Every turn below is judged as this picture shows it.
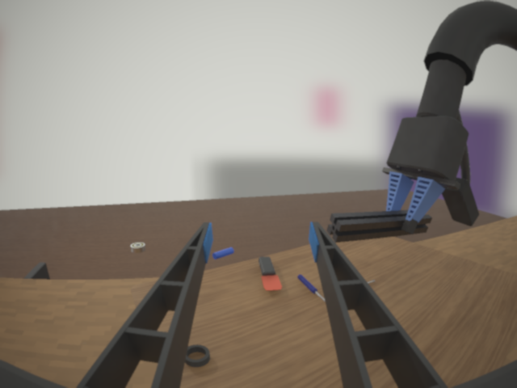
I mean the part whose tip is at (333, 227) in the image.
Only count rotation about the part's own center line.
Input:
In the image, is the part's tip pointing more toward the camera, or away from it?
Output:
toward
